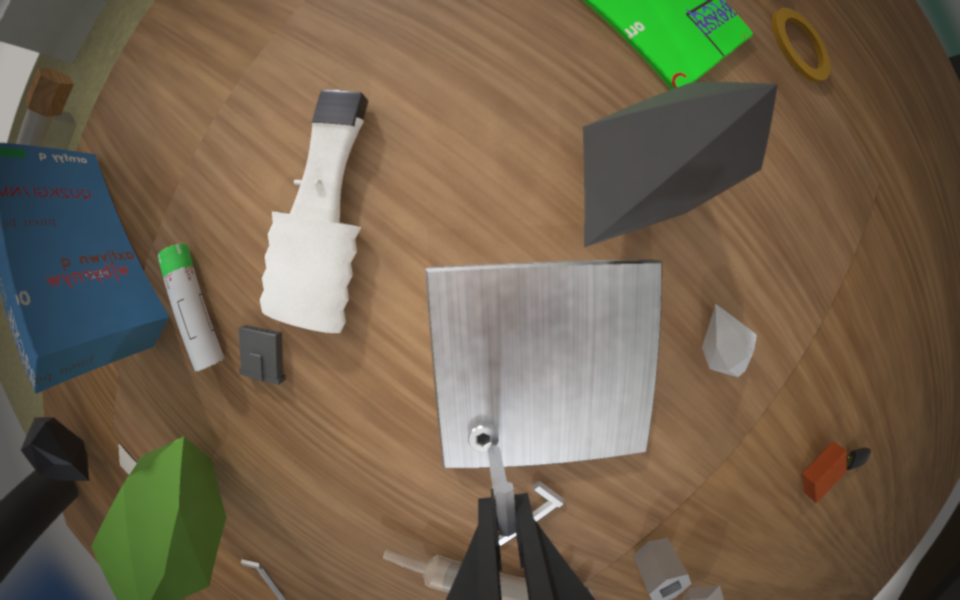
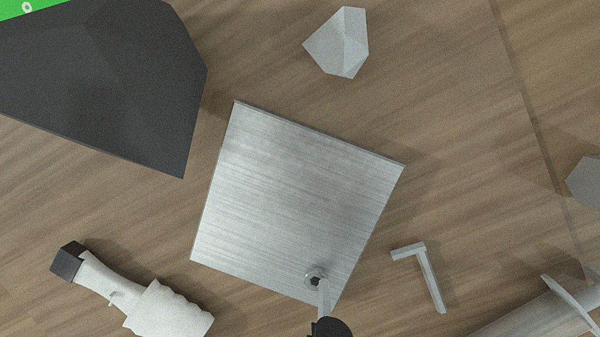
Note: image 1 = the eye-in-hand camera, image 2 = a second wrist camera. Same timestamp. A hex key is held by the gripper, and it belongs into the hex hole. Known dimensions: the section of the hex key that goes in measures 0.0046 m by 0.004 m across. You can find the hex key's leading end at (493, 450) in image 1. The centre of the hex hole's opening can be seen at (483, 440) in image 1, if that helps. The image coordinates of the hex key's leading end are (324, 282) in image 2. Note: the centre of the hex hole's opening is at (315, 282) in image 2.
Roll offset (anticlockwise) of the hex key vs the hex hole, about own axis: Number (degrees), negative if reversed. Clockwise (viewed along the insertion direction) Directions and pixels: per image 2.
2

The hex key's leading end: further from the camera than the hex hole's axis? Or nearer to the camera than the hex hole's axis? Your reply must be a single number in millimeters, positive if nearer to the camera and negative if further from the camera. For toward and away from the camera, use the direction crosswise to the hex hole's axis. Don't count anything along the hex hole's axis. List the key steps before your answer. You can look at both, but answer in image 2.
Image 2: tip at (324, 282), hex hole at (315, 282)
Image 1: tip at (493, 450), hex hole at (483, 440)
Let g be the gap along the axis, d the offset away from image 2's camera, and s the offset to the right in image 2
s ≈ 3.5 mm
In image 2 it looks -0.2 mm out along the axis: 0.63 g + 0.78 d - 0.02 s = -0.2
In image 1 it looks 3.4 mm across the axis (right is positive): -0.92 d + 0.38 s = 3.4
Solving: g = 2.6 mm, d = -2.2 mm
=> 2.2

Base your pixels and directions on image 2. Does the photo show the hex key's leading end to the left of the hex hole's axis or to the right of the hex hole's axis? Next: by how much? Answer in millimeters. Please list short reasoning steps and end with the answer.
Tip at (324, 282), hex hole at (315, 282)
Gap along the axis ≈ 2.5 mm
Pushed straight in, it lands at (324, 278)
Its miss has a component of 8.4 px to the right
Scale that way ≈ 2.38 px/mm
Offset = 8.4 / 2.38 = 3.5 mm
=> 3.5 mm right

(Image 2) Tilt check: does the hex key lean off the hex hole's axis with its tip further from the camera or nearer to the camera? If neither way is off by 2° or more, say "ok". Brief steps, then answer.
If it were straight, the hex key would be seen about 39° from end-on
It's seen about 35° from end-on
Its tail end leans 39 - 35 = 4° nearer to the camera, so its tip points further from the camera
=> Further
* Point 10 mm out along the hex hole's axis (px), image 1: (483, 456)
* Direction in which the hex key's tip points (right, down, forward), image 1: [-0.05, -0.14, 0.99]
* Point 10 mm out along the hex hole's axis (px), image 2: (314, 299)
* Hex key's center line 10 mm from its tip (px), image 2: (324, 299)
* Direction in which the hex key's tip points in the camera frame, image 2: [0.06, -0.19, 0.98]
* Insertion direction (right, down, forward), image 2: [0.08, -0.26, 0.96]
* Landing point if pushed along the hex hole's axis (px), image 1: (493, 446)

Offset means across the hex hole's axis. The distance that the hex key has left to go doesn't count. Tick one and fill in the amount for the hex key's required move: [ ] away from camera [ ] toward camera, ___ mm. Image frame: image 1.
Toward camera, 2.5 mm
